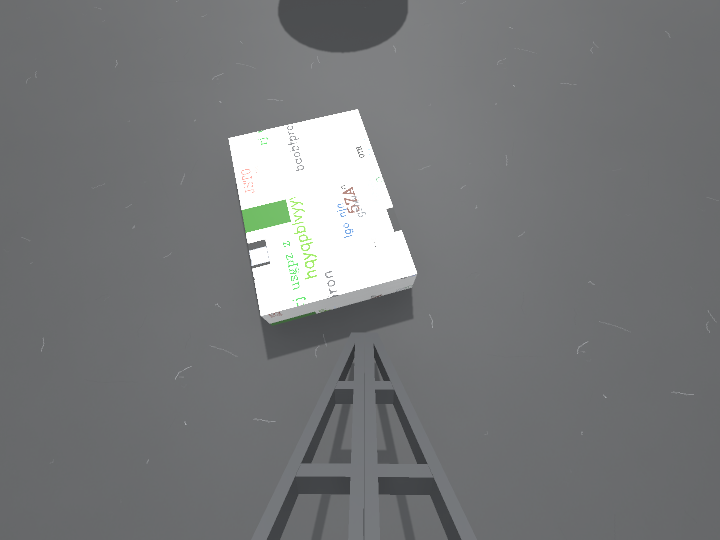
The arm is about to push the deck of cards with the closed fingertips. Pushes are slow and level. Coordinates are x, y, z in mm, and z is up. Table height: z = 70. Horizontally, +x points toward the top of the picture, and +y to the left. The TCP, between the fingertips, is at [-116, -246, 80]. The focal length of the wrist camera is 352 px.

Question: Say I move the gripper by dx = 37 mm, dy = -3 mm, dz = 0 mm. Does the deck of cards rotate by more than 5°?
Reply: Yes.

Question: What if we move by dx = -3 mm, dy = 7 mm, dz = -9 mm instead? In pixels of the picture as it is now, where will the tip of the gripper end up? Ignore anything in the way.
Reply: [345, 349]

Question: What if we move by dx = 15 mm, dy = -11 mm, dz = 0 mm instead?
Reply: [391, 299]
